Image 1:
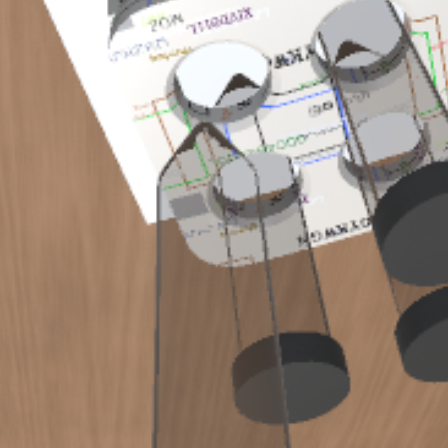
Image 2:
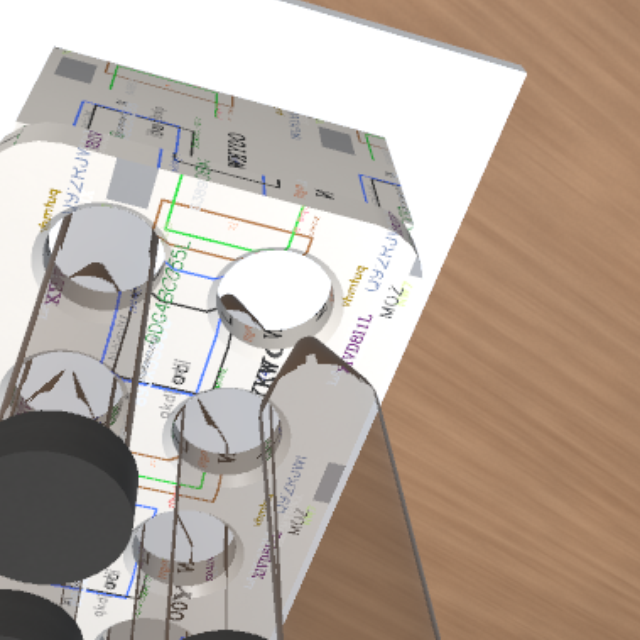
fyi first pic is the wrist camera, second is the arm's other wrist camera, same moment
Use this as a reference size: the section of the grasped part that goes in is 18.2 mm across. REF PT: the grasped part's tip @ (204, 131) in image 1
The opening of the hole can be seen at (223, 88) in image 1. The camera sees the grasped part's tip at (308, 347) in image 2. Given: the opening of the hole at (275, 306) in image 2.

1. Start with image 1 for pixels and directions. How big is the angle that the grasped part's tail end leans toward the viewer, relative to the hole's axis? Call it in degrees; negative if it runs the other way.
1

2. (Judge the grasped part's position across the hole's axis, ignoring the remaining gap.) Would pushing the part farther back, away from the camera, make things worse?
No

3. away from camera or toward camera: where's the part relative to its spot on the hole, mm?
toward camera, 2.7 mm

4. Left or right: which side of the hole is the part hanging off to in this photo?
left

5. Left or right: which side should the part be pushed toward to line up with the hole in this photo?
right
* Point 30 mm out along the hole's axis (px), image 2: (282, 419)
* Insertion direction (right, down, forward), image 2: [-0.04, -0.41, 0.91]
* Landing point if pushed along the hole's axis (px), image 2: (302, 290)
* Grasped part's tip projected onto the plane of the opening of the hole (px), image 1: (198, 82)
